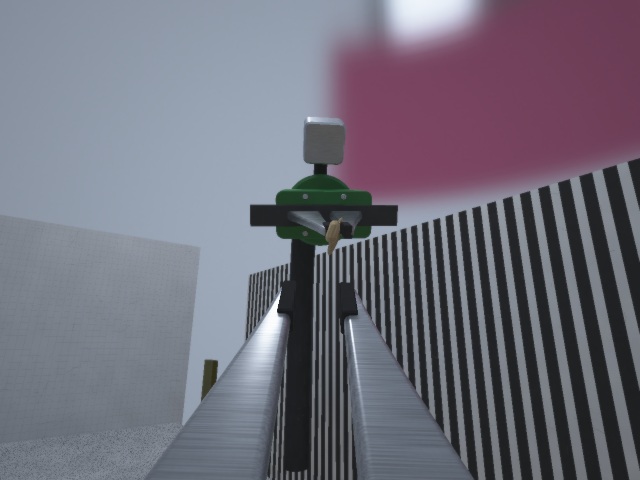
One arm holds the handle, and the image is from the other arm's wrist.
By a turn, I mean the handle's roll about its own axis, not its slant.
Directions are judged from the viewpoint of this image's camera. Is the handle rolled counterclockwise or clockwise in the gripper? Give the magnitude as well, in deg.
Clockwise, 19.8 degrees
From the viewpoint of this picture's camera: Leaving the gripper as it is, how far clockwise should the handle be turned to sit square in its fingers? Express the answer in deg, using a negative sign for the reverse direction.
-19.8
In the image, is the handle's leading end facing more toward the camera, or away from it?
Toward
